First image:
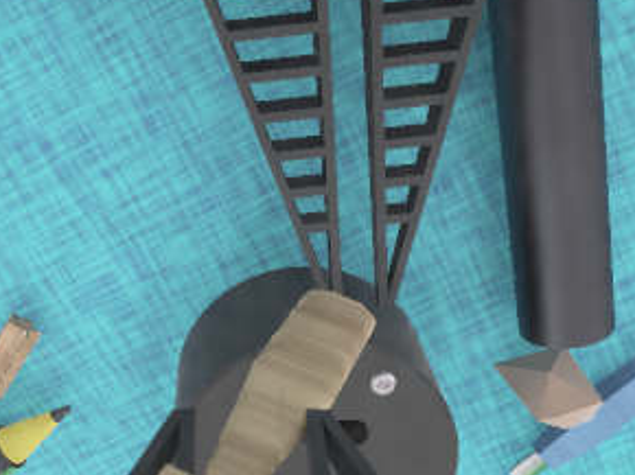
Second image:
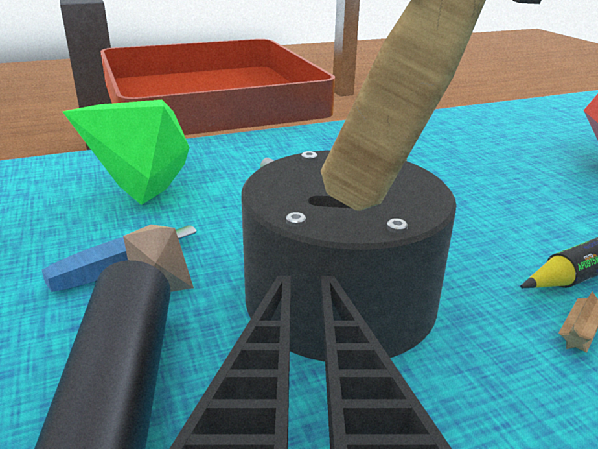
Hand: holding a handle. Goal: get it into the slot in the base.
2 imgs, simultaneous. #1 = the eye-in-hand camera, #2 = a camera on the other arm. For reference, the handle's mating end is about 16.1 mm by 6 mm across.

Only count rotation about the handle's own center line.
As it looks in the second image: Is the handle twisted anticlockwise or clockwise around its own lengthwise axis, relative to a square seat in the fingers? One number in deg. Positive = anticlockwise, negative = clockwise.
-15.2

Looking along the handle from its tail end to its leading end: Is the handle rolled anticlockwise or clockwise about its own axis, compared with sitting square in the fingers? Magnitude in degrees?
Clockwise, 15.2°

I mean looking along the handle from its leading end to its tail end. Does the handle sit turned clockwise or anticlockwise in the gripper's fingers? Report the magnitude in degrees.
Anticlockwise, 15.2°
